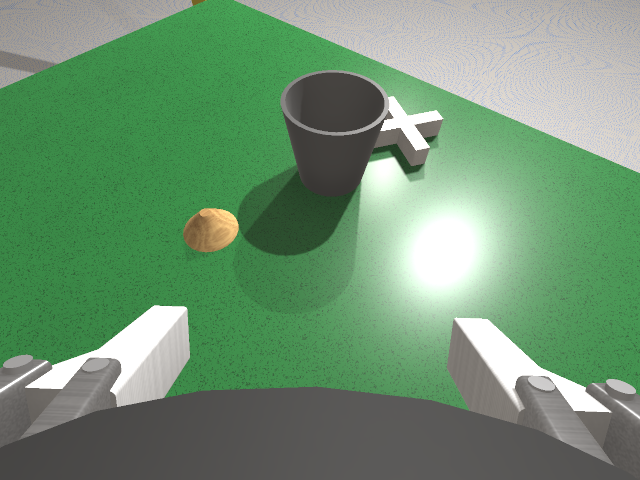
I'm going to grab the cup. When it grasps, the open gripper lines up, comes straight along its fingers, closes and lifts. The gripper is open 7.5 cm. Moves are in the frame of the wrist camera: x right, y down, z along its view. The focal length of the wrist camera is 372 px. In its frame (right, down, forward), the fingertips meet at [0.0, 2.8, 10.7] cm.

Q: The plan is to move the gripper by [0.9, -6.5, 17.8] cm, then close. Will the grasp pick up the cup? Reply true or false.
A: false

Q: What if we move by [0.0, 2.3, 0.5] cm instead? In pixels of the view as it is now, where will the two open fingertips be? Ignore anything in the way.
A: [194, 404] and [443, 414]

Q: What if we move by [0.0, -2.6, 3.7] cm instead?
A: [222, 242] and [416, 250]

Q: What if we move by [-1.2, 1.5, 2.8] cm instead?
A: [182, 355] and [389, 363]

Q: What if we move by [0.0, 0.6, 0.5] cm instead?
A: [194, 349] and [444, 359]

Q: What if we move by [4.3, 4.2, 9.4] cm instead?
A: [329, 367] and [468, 373]

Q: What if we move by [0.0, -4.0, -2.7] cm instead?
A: [145, 180] and [493, 193]

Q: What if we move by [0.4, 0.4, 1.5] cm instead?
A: [217, 335] and [446, 344]
